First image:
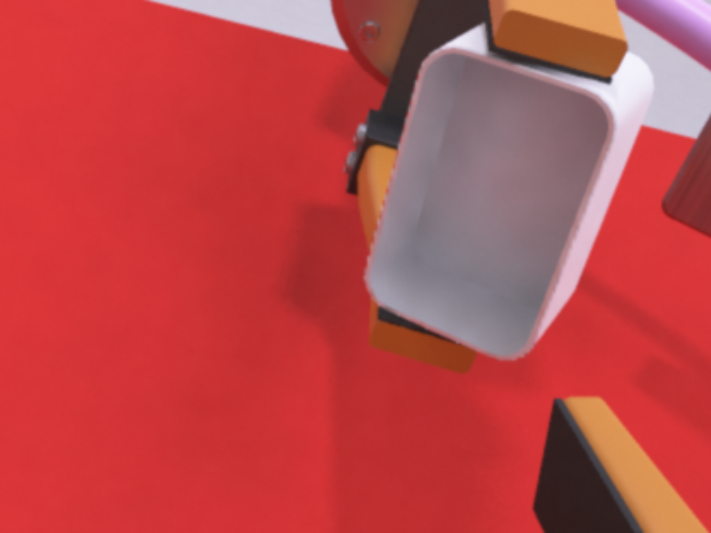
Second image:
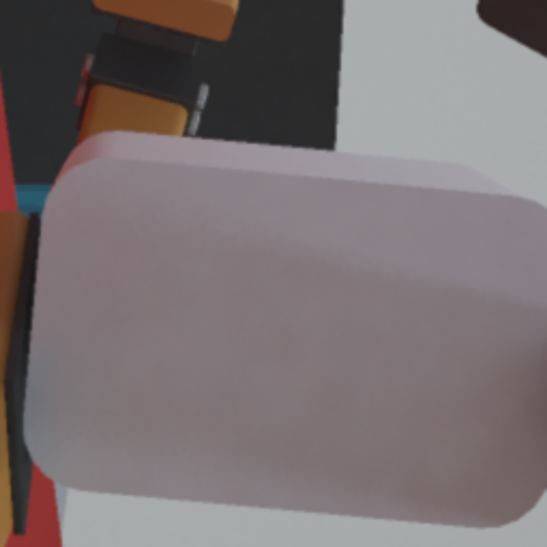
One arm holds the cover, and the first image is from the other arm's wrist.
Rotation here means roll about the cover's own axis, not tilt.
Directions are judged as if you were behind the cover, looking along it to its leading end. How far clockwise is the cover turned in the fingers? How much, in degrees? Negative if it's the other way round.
5
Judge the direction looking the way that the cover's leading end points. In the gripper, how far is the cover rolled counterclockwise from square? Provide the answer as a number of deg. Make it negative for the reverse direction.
-5
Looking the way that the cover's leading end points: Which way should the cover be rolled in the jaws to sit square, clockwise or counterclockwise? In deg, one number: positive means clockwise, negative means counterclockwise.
-5
